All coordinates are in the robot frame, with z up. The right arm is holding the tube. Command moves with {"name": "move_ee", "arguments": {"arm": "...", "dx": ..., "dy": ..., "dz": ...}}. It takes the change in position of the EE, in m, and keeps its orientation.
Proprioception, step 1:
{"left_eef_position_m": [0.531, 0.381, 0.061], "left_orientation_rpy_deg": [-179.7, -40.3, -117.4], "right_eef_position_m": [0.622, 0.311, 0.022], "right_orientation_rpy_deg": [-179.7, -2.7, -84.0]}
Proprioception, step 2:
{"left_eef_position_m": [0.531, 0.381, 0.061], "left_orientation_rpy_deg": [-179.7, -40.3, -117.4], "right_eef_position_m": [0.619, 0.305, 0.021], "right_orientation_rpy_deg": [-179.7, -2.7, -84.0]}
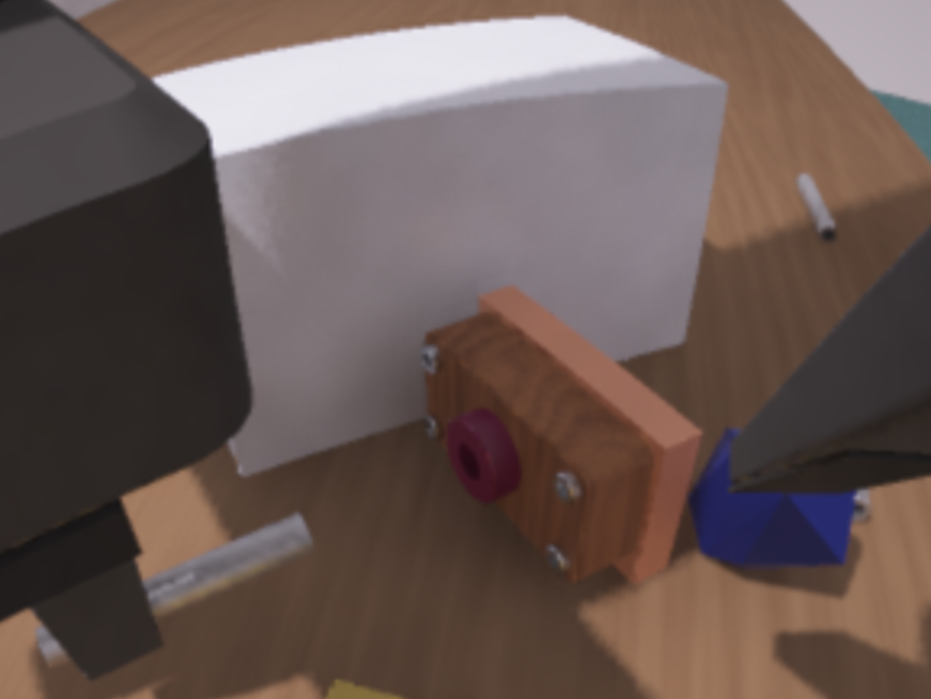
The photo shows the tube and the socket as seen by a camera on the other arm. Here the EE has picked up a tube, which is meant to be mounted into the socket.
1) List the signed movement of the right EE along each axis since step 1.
[-0.003, -0.006, -0.001]

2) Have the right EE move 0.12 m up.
{"name": "move_ee", "arguments": {"arm": "right", "dx": 0.000, "dy": 0.000, "dz": 0.120}}
